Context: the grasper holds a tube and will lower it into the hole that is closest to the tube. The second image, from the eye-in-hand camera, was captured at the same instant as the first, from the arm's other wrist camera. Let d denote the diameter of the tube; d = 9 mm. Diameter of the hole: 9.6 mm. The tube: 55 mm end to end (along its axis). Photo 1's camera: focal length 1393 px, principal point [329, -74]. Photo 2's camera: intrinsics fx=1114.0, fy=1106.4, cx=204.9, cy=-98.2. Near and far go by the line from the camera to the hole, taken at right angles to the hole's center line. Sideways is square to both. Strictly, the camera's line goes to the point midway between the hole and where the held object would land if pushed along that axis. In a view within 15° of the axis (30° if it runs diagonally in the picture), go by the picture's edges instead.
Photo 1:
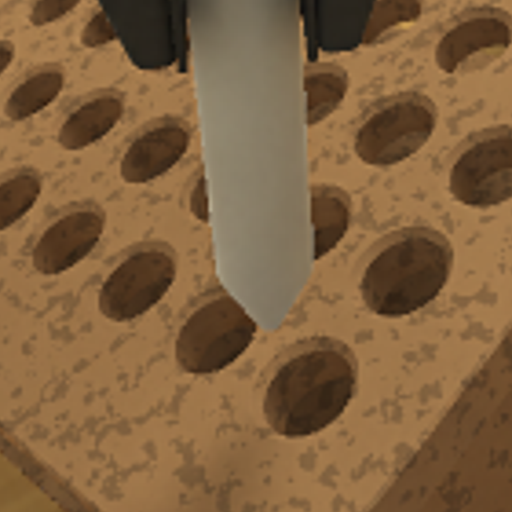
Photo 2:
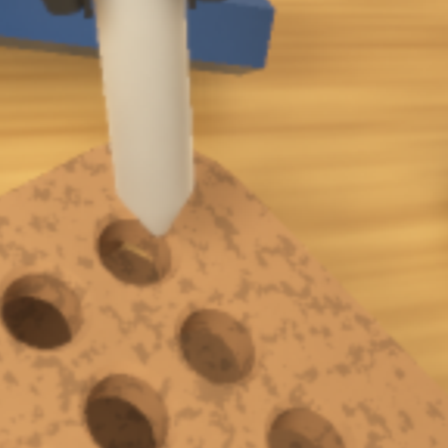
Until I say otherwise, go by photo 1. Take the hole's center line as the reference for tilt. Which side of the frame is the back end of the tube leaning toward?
Right

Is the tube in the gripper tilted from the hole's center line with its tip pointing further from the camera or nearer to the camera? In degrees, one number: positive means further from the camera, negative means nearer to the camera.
12

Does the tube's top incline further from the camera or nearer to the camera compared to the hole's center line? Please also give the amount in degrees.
nearer, 12°

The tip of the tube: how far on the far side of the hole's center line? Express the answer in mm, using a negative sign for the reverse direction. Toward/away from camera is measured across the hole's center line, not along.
2.3

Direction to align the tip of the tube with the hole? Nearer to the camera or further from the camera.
nearer

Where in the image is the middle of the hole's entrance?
[304, 386]

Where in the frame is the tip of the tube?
[269, 321]

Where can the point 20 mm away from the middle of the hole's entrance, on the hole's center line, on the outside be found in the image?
[211, 254]

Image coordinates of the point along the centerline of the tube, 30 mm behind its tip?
[249, 83]

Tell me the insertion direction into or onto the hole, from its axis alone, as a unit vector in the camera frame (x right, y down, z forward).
[0.40, 0.76, 0.51]

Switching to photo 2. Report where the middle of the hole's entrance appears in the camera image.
[137, 246]

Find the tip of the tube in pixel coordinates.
[158, 228]

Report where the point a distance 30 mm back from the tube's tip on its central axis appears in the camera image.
[142, 38]

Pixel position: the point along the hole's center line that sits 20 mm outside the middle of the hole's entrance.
[192, 142]

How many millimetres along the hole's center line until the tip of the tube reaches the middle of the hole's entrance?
7.3 mm

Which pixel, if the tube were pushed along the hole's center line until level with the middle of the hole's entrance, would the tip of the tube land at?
[139, 263]

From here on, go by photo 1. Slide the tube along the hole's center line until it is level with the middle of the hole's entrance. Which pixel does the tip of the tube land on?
[301, 367]
